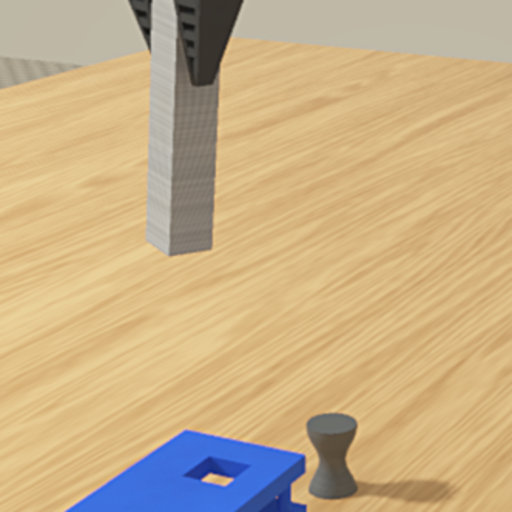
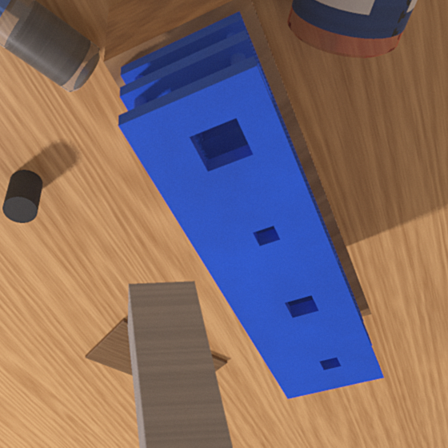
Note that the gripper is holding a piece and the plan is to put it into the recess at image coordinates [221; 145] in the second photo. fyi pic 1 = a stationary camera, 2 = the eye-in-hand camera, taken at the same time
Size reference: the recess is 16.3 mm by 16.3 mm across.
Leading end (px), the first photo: (178, 245)
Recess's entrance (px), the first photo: (217, 470)
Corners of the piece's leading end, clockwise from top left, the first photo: (145, 241), (188, 234), (212, 250), (168, 257)
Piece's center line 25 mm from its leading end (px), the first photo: (181, 171)
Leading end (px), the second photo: (160, 304)
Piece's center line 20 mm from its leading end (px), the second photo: (171, 374)
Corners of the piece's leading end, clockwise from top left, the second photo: (128, 283), (194, 280), (189, 323), (127, 326)
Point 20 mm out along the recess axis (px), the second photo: (228, 183)
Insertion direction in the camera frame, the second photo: [0.04, -0.66, 0.75]
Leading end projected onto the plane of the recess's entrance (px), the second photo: (154, 138)
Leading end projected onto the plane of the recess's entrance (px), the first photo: (189, 444)
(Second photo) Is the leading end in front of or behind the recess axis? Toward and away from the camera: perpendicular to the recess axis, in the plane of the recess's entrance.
In front
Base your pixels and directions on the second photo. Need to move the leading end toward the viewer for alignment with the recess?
No
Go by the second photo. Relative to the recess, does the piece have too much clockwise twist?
Yes.
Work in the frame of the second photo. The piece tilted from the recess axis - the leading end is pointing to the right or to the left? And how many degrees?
6° left
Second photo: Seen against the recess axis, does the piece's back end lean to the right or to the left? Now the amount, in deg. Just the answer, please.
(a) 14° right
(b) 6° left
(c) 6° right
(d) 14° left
c
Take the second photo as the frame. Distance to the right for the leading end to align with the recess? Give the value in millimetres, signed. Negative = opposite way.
+21.8
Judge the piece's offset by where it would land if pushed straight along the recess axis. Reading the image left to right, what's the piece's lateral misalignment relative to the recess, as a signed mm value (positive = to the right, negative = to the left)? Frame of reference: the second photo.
-21.8 mm
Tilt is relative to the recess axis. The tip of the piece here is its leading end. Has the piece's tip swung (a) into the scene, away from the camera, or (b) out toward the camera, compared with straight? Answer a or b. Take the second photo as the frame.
a
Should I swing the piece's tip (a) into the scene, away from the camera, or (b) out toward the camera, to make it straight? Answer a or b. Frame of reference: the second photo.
b
